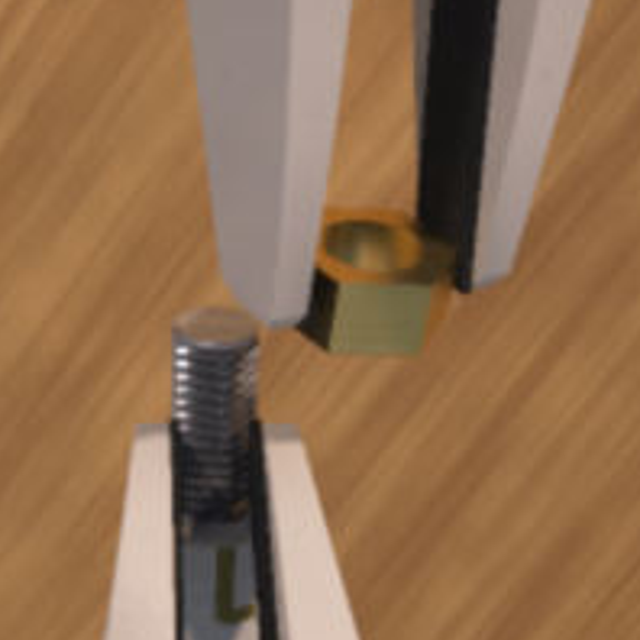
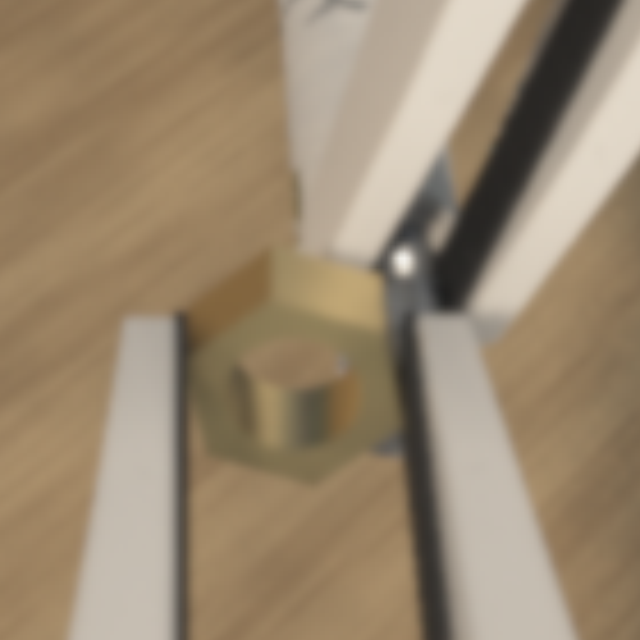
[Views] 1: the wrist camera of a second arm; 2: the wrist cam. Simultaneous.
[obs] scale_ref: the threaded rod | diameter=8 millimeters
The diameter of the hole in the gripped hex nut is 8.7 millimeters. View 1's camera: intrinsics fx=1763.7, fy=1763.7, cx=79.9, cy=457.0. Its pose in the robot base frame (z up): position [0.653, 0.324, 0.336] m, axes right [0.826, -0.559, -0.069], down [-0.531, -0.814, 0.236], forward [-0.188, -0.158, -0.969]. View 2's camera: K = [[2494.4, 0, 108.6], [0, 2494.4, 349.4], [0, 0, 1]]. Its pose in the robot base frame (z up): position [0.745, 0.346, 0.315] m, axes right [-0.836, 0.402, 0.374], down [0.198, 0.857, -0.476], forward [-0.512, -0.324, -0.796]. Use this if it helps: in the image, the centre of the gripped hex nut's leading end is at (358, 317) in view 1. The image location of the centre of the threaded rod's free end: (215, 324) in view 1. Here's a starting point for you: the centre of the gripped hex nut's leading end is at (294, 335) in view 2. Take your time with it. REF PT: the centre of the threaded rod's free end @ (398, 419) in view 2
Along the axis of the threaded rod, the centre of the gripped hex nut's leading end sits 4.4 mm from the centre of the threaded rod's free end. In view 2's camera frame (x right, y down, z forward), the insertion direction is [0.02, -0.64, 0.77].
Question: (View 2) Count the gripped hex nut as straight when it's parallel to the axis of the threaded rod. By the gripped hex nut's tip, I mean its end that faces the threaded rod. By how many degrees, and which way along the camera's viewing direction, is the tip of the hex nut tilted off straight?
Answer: 6° away from the camera

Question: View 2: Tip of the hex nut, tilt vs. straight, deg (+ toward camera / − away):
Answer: -6°

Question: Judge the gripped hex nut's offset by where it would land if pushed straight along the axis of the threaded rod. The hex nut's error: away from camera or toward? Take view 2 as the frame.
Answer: Toward the camera.

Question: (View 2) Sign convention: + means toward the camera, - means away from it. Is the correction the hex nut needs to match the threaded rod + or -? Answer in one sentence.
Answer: The correction is -.

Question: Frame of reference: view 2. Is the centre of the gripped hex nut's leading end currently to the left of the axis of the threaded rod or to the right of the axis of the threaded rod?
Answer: left

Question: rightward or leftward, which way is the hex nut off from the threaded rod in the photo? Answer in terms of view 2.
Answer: leftward

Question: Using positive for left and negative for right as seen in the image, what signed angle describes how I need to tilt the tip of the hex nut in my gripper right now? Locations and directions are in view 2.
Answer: 3°
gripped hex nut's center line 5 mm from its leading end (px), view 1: (368, 264)
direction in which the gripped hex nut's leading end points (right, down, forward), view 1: [-0.06, 0.82, 0.57]
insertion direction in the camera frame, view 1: [0.02, 0.85, 0.52]
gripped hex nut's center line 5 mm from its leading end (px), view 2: (293, 378)
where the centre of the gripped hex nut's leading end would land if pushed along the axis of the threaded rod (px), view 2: (291, 294)
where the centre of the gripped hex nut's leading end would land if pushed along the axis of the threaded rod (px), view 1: (355, 363)

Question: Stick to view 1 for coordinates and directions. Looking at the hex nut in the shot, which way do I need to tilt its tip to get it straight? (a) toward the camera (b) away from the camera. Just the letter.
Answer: a
